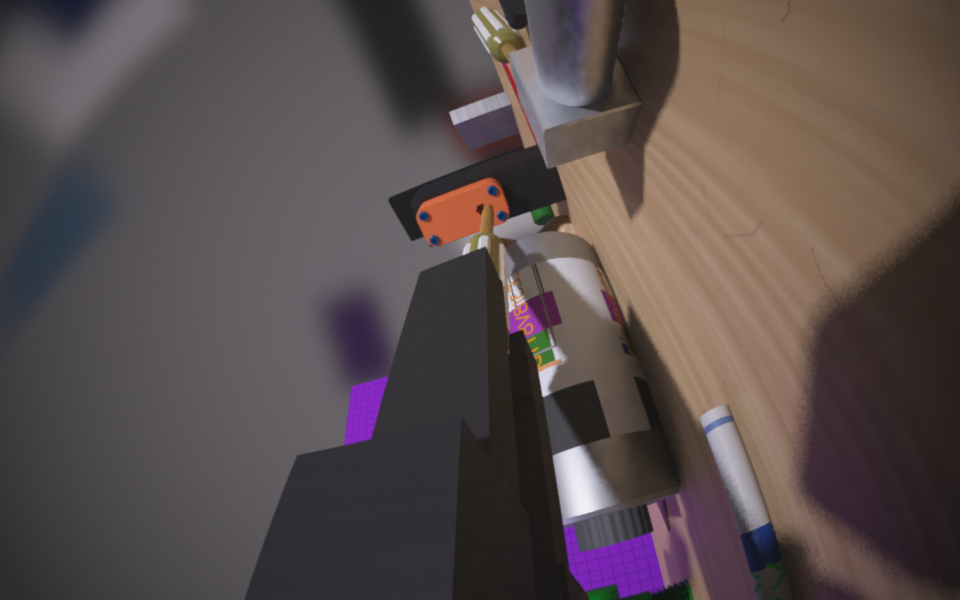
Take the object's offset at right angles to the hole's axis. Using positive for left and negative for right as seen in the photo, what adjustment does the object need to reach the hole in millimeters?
+4 mm
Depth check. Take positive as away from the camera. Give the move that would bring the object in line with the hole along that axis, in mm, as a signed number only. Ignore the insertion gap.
+6
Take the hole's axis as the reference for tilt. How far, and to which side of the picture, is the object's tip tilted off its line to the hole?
2° to the right
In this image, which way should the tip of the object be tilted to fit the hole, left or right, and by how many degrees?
Left, 2 degrees
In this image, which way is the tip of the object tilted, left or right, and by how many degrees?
Right, 2 degrees
